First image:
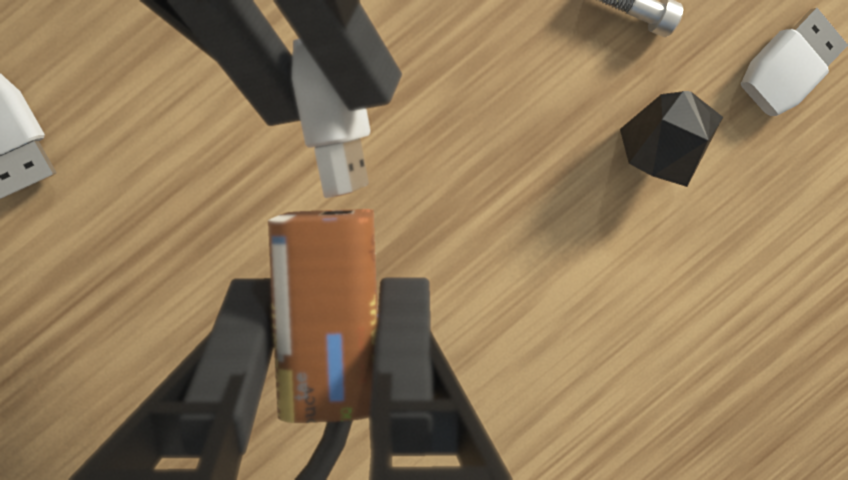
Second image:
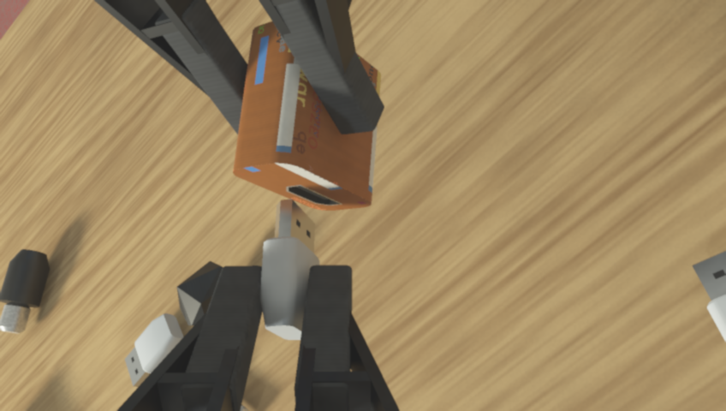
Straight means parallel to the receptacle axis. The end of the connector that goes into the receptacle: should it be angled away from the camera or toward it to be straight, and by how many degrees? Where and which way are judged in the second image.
Toward the camera, 9°

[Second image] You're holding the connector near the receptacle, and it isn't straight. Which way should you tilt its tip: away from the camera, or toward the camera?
toward

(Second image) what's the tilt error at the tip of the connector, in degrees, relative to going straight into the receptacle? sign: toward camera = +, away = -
-9°

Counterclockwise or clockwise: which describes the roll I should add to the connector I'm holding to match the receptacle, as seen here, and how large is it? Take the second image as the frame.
Counterclockwise, 17°.

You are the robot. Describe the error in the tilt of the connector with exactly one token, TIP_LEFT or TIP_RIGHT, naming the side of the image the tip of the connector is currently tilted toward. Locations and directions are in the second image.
TIP_LEFT

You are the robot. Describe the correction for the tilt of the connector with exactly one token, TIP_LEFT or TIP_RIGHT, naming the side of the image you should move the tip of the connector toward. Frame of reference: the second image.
TIP_RIGHT

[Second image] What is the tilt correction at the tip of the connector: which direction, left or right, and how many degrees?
Right, 3°

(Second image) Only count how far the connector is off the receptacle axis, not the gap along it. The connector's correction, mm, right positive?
3.4 mm
